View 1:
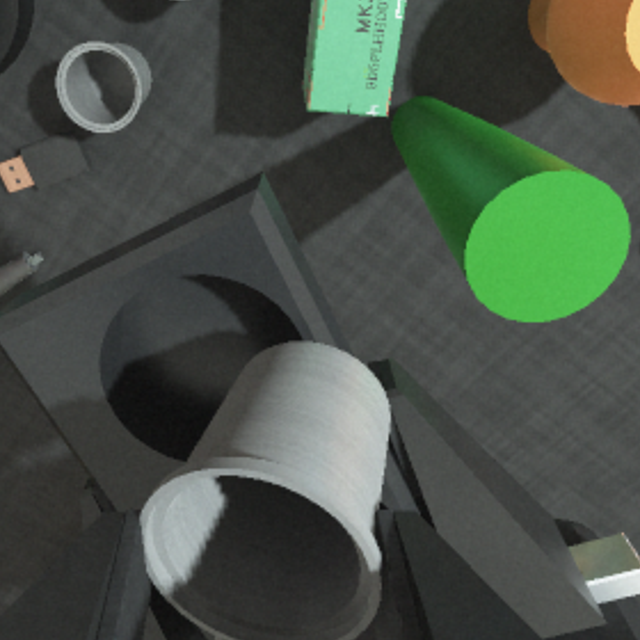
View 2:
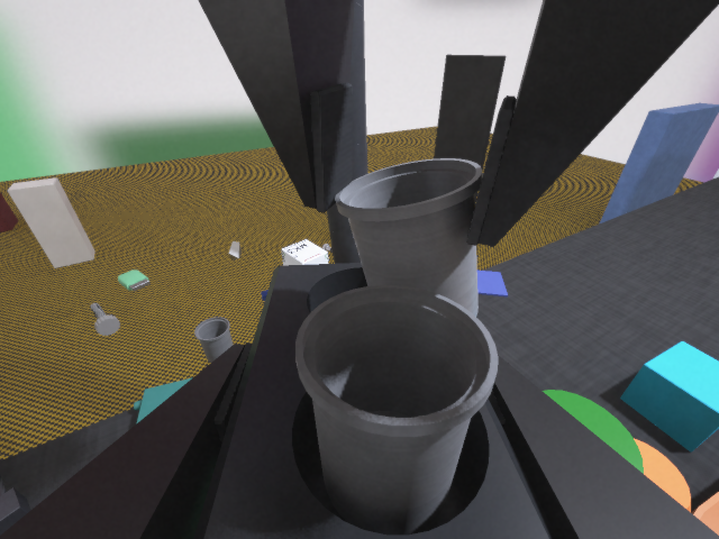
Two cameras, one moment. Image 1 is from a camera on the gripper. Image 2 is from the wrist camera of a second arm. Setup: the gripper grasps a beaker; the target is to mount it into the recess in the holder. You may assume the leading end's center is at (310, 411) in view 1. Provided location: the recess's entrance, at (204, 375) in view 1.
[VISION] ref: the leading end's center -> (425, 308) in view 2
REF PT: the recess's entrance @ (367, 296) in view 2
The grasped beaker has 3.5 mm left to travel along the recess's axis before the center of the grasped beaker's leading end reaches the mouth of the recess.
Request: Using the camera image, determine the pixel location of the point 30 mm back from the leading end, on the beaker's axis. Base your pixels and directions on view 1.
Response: (259, 553)
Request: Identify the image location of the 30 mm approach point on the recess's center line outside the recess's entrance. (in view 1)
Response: (169, 489)
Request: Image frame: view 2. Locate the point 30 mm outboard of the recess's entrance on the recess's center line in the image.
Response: (369, 190)
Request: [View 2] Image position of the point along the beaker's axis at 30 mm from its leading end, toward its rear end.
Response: (406, 192)
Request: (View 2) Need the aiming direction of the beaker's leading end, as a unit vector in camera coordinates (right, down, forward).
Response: [0.23, 0.84, 0.49]
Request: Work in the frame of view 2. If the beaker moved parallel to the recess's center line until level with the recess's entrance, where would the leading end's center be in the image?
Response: (424, 319)
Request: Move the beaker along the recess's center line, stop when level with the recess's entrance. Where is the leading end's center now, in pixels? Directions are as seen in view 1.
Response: (309, 400)
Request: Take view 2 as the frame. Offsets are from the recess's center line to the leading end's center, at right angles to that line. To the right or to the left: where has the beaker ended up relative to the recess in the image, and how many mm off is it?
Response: To the right, 15 mm
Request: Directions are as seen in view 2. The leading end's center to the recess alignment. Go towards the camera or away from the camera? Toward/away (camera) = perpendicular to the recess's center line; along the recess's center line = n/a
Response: Away
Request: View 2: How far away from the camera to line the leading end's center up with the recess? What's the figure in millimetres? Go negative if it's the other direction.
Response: +8
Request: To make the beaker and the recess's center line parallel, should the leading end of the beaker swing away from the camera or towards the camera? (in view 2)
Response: Towards
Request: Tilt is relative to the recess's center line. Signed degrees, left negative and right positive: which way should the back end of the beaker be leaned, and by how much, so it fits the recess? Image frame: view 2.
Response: +13°
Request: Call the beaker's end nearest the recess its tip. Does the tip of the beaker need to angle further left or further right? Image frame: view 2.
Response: Further left
